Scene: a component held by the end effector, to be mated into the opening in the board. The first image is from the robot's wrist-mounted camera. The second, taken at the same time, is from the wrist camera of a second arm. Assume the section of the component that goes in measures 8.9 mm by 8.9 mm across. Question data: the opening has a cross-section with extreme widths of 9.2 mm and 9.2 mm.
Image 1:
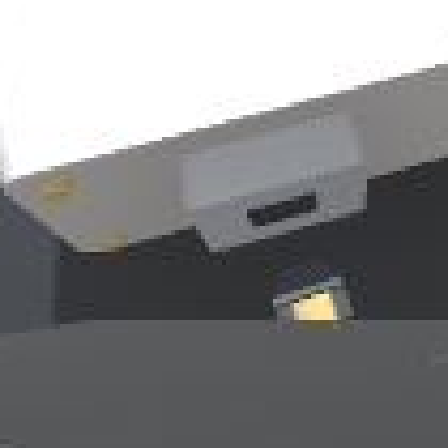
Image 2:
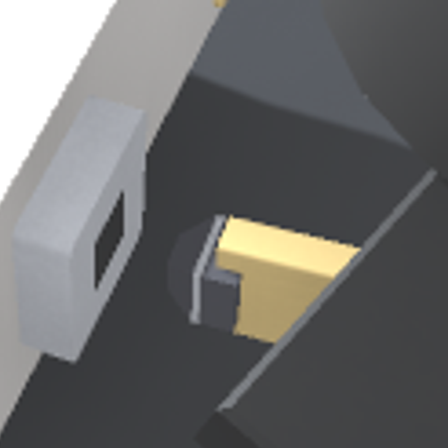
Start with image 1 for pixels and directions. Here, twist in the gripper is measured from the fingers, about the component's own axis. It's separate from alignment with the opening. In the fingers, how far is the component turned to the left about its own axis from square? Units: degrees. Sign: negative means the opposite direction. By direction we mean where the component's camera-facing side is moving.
0

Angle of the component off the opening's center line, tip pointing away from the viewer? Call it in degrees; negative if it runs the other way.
3

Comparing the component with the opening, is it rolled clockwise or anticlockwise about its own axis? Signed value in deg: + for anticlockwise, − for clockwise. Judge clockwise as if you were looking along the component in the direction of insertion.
0

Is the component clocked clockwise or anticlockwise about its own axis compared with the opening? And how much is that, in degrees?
0 deg
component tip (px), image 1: (299, 268)
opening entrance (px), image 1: (283, 210)
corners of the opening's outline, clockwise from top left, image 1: (246, 211), (315, 191), (318, 210), (253, 228)
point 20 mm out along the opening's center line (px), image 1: (324, 357)
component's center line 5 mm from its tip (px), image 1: (311, 304)
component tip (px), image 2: (173, 261)
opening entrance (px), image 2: (109, 240)
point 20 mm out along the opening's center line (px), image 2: (271, 293)
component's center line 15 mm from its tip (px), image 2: (298, 293)
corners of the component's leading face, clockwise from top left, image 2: (179, 234), (179, 258), (167, 287), (166, 264)
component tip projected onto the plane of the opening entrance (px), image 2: (109, 240)
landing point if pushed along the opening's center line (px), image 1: (283, 210)
